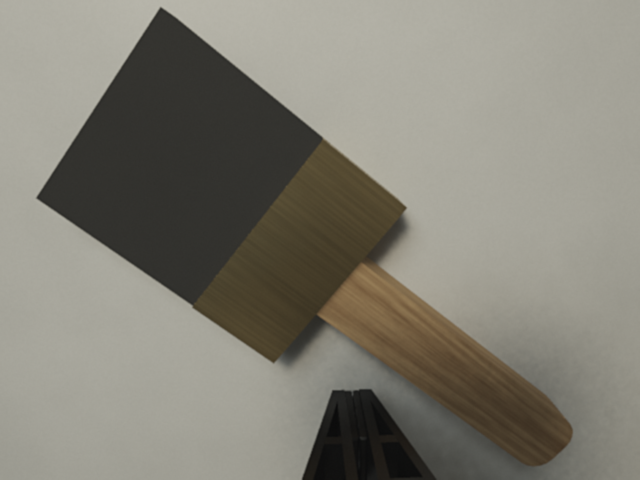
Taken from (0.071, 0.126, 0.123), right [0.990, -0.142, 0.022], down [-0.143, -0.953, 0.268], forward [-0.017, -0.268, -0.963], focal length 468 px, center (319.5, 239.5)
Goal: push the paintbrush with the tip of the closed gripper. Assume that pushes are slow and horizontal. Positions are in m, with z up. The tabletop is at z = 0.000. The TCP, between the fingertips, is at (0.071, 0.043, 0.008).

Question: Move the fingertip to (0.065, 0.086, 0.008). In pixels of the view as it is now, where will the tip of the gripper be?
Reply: (311, 272)

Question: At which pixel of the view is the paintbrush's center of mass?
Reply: (308, 259)

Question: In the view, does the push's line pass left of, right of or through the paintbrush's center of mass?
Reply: Through it

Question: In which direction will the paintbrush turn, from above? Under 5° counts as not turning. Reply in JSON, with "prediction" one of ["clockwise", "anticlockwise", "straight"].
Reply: {"prediction": "straight"}

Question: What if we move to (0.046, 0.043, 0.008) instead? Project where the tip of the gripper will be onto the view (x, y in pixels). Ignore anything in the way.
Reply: (267, 422)
